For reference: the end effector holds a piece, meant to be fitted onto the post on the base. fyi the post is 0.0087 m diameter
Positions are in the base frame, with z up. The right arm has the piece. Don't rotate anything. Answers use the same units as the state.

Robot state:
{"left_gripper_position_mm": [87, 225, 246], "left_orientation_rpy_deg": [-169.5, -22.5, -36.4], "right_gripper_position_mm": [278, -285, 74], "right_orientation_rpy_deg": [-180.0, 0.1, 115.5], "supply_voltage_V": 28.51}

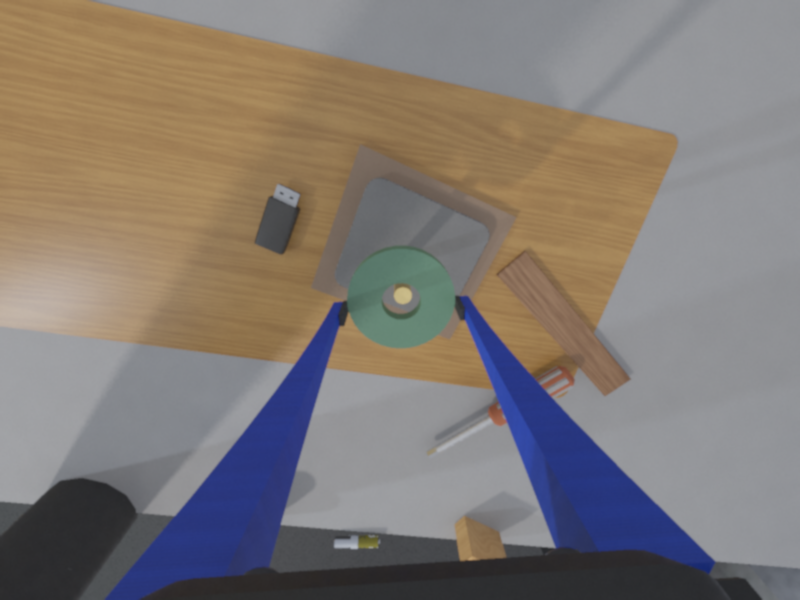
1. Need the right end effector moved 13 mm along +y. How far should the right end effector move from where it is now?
[0, 13, 0]
